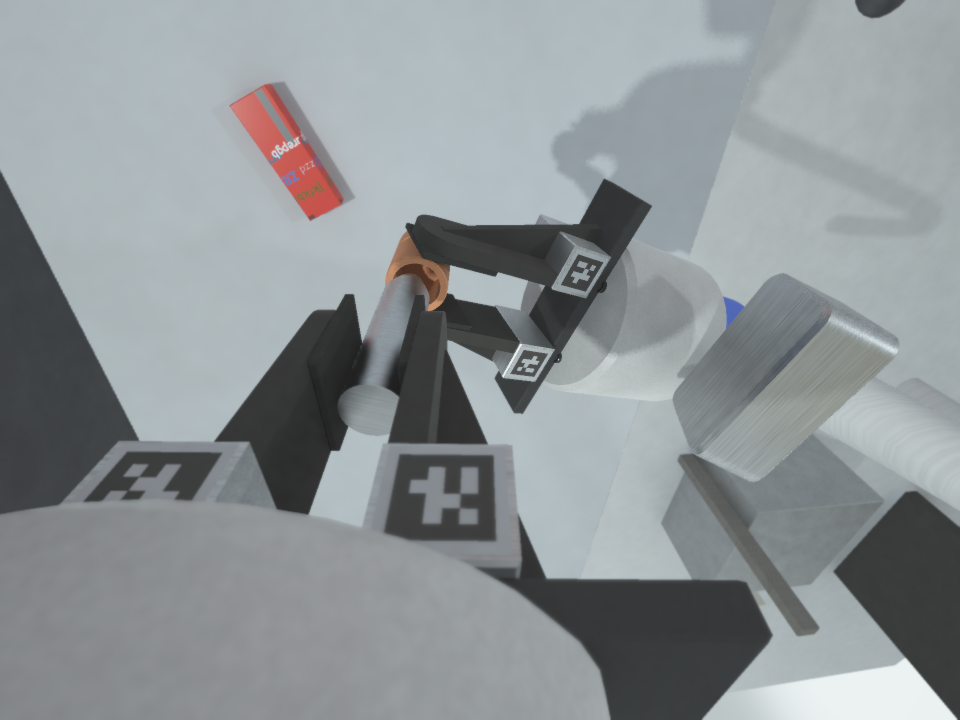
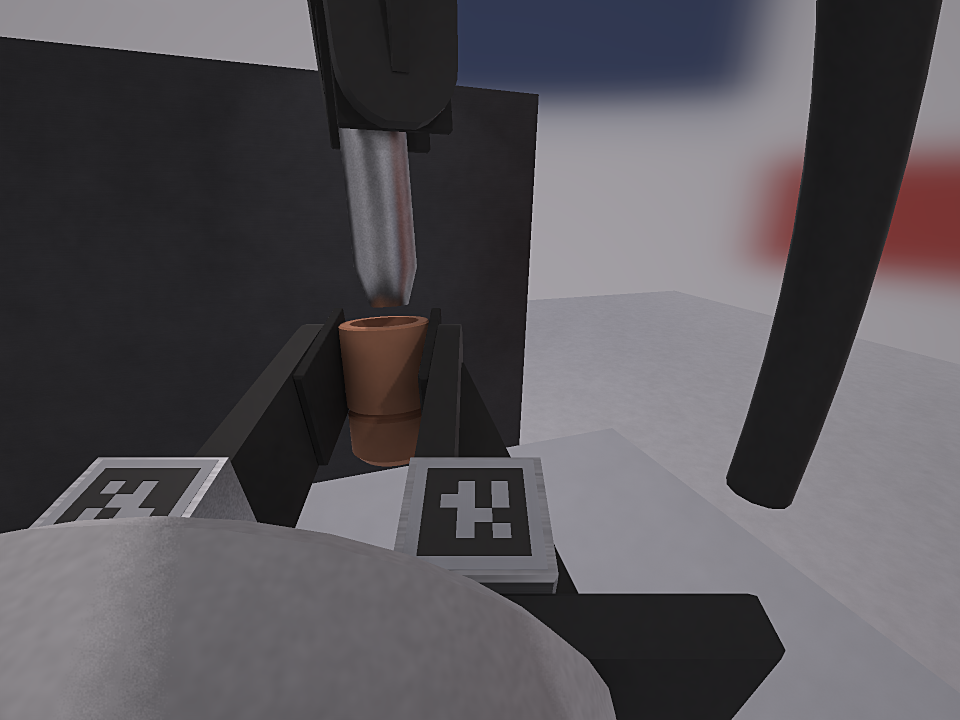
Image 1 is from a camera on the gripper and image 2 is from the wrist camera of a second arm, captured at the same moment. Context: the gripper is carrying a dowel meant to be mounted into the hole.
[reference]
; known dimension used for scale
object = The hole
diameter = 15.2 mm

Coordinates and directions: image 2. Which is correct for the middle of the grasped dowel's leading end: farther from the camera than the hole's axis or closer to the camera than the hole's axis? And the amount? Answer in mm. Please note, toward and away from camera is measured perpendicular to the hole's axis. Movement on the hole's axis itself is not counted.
2 mm farther
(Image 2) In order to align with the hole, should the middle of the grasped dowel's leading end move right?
No
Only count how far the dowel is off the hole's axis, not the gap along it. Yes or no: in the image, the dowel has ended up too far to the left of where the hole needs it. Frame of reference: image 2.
No
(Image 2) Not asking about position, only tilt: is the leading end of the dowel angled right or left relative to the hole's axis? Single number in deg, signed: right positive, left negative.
1
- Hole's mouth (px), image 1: (416, 286)
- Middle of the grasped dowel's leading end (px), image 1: (410, 285)
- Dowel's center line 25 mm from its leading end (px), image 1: (397, 327)
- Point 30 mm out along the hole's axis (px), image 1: (404, 335)
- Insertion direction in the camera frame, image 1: [-0.01, -0.57, 0.82]
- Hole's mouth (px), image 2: (384, 321)
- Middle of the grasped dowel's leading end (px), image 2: (389, 305)
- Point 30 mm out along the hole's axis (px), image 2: (371, 178)
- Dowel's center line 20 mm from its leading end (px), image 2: (380, 212)
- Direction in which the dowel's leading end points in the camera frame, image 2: [0.05, 0.97, 0.22]
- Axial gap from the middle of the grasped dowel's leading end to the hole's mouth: 3 mm
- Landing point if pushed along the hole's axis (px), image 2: (390, 320)
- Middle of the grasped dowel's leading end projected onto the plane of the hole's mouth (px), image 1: (411, 281)
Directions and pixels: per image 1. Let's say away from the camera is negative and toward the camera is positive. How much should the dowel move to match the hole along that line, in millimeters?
-1 mm
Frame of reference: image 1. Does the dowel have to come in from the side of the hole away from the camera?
No
